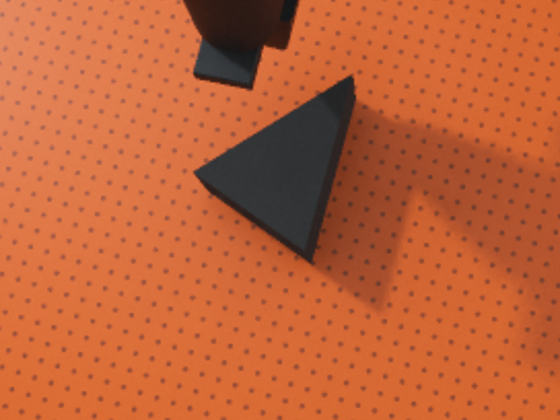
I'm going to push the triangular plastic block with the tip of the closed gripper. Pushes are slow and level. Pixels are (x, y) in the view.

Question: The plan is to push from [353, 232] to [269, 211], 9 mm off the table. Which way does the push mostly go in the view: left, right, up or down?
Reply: left

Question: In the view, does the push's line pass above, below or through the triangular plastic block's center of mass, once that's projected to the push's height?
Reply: Below it

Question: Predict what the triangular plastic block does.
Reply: It slides, and turns clockwise by about 25° (seen from above).
